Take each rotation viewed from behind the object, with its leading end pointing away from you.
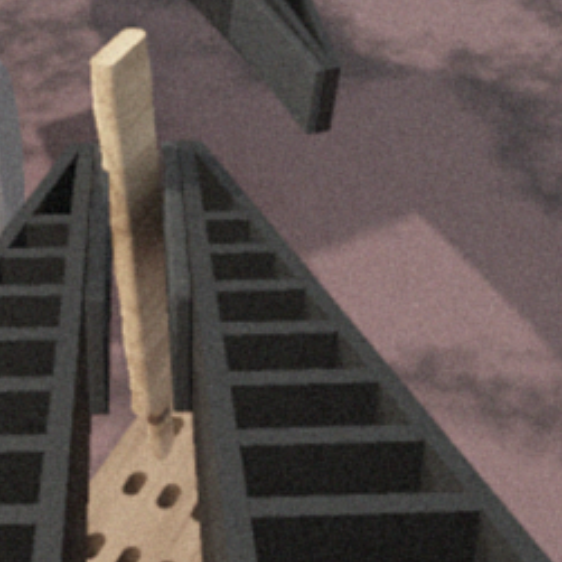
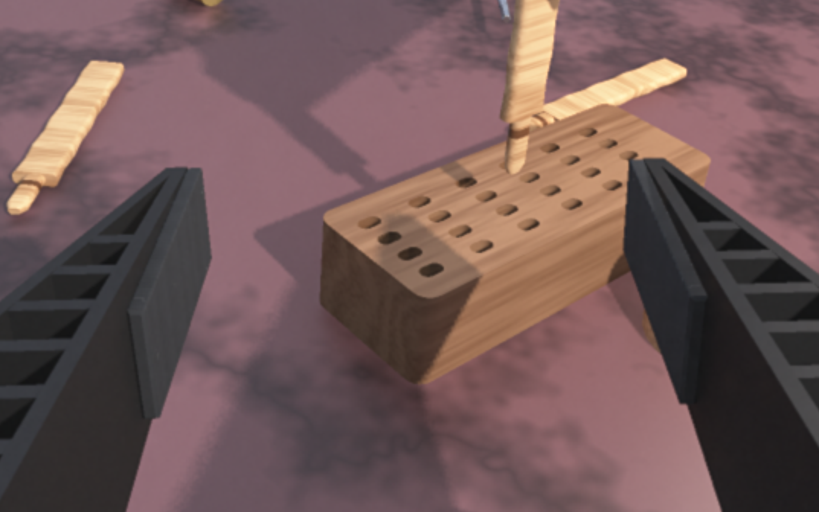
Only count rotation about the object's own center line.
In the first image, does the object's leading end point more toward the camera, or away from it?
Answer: away
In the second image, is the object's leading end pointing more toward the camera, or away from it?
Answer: away
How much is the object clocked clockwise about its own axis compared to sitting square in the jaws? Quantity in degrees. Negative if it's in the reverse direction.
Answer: 30
